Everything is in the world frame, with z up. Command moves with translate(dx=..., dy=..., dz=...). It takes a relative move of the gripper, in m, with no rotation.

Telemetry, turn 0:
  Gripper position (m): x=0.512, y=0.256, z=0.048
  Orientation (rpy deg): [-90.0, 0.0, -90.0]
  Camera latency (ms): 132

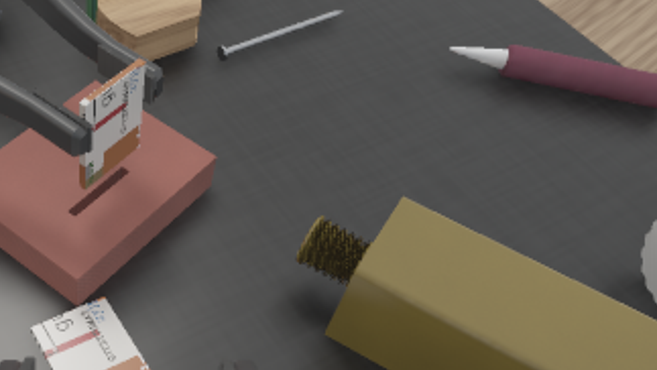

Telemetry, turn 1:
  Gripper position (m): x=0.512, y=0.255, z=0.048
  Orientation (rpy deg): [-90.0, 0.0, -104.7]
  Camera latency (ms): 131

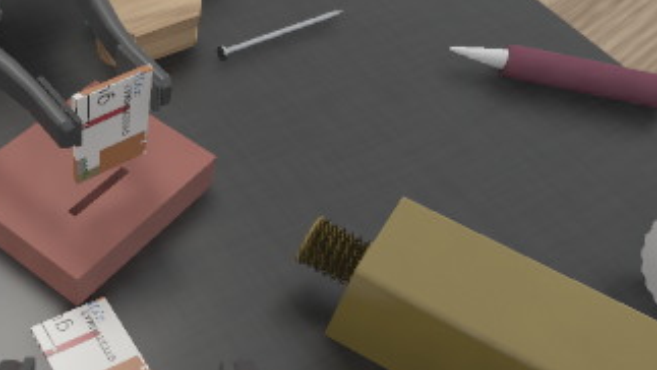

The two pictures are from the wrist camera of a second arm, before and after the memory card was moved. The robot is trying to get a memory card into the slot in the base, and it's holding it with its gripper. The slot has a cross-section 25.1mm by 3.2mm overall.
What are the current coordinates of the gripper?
x=0.512, y=0.255, z=0.048
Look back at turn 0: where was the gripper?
x=0.512, y=0.256, z=0.048
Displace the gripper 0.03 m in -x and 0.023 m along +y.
translate(dx=-0.030, dy=0.023, dz=0.000)
